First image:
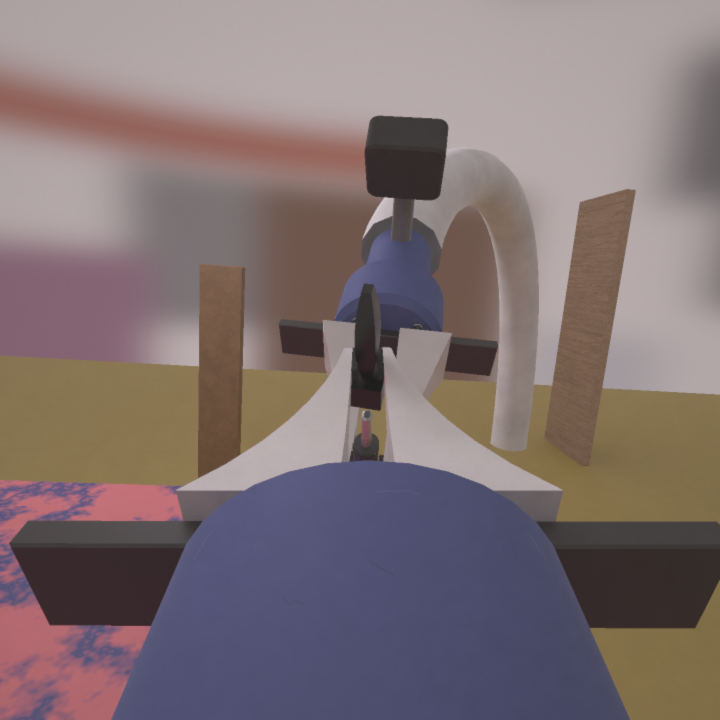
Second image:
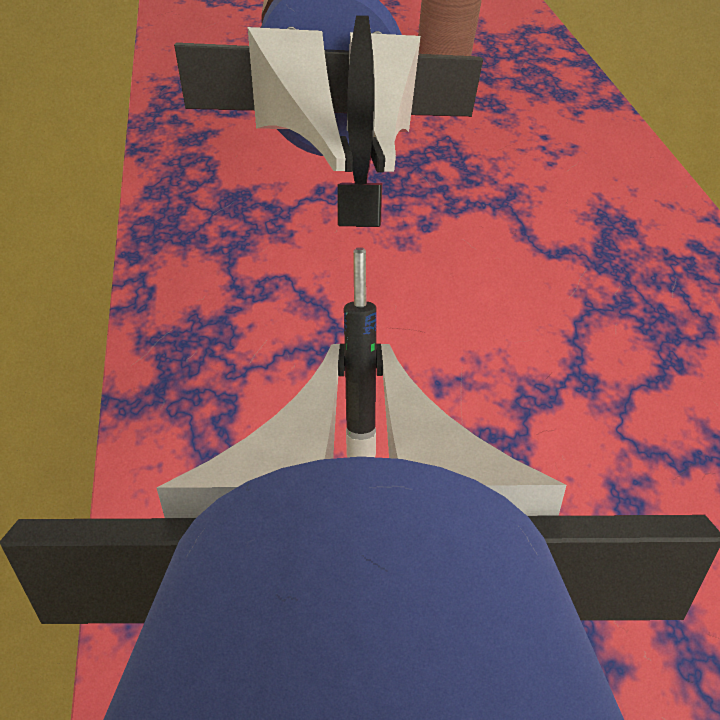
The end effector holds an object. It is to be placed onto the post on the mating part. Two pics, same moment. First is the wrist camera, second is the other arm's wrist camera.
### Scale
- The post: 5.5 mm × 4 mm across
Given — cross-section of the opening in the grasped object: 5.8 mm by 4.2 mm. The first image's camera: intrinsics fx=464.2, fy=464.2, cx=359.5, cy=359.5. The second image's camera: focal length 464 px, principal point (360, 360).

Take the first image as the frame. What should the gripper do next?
Swing the object's back end 2.9° away from the viewer, pivoting on its leading end. Roll it 3.6° anticlockwise, as seen from its back end. Shift the object 3.0 mm toward the viewer. Then guide it straight on.

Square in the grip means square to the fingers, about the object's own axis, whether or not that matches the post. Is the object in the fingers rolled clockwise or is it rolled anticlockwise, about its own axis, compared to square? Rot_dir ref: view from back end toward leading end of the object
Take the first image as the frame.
Clockwise

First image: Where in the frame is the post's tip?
(367, 414)

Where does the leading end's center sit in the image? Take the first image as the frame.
(368, 394)

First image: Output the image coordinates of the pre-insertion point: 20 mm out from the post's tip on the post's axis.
(368, 378)

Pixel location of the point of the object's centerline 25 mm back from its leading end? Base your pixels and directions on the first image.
(367, 348)

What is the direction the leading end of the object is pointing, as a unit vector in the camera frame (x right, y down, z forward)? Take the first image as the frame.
[0.01, 0.69, 0.73]

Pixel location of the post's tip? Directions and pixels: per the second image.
(359, 248)

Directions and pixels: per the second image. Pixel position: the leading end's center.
(360, 224)

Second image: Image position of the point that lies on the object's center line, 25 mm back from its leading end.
(361, 129)

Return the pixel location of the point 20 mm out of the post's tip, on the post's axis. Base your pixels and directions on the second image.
(359, 179)

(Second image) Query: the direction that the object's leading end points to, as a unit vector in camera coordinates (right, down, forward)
[-0.01, 0.92, 0.39]

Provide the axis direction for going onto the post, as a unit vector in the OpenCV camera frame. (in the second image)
[0.01, 0.90, 0.44]

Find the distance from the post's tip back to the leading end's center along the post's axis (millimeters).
7.9

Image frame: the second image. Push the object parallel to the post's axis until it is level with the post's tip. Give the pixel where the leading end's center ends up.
(360, 250)

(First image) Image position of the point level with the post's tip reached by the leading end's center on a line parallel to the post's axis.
(367, 408)
